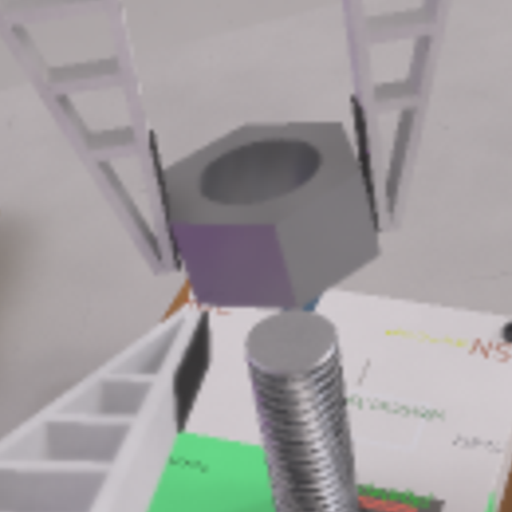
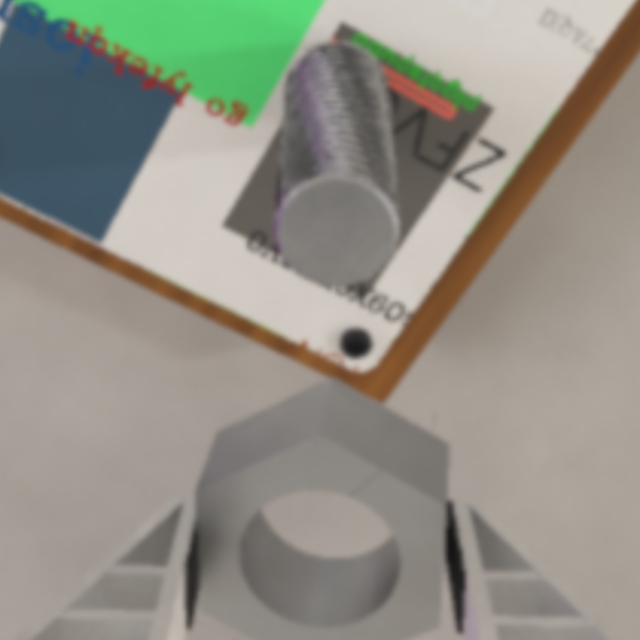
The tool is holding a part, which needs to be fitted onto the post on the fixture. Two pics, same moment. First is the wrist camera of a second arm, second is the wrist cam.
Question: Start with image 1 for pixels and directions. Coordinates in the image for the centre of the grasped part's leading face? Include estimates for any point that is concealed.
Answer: (282, 253)
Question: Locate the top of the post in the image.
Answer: (291, 339)
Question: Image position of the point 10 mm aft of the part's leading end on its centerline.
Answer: (265, 193)
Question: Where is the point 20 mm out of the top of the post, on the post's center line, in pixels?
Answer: (276, 246)
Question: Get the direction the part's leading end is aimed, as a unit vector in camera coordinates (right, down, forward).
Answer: [0.16, 0.81, 0.57]
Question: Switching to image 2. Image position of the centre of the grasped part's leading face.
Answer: (332, 494)
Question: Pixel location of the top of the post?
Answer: (336, 234)
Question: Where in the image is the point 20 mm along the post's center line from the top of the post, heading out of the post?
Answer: (335, 317)
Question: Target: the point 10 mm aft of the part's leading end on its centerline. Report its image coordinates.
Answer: (322, 542)
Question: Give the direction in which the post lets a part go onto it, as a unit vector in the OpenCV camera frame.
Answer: [0.02, -0.59, 0.80]
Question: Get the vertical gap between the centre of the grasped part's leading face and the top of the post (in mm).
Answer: 32 mm
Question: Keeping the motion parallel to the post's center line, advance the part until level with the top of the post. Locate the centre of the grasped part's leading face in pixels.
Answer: (333, 345)
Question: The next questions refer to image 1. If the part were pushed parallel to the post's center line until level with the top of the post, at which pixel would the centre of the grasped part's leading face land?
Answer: (306, 408)
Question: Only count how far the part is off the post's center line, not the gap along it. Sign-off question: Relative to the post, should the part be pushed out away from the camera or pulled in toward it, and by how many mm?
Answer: Out away from the camera, 16 mm
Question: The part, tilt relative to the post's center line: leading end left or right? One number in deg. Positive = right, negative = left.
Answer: 6
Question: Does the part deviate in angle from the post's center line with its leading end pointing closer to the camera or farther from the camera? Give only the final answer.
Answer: Closer
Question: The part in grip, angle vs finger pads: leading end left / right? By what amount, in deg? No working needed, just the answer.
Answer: Right, 5 degrees
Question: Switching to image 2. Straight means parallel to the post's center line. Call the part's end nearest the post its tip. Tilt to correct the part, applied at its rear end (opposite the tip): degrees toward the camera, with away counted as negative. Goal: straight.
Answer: -8°
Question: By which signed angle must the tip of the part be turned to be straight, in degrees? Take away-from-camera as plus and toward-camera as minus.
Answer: -8°
